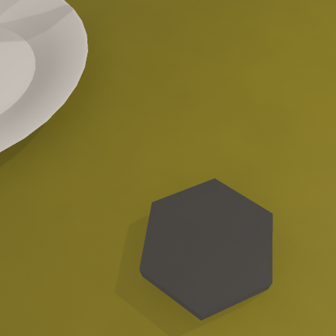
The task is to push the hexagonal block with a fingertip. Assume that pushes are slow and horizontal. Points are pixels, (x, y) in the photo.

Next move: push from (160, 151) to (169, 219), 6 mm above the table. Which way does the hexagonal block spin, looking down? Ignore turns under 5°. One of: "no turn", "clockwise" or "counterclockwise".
counterclockwise
